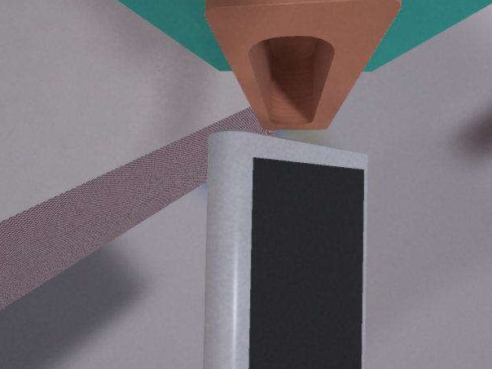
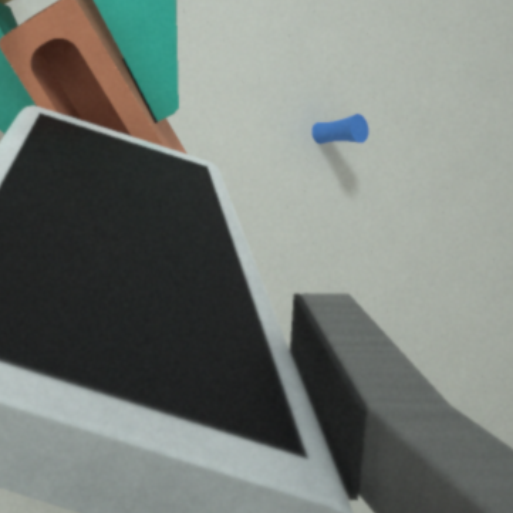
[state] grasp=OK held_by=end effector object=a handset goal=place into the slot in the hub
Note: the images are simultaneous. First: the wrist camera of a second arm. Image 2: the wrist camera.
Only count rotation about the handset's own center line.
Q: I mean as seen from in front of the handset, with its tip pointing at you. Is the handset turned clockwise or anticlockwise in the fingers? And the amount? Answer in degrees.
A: anticlockwise, 17.7°
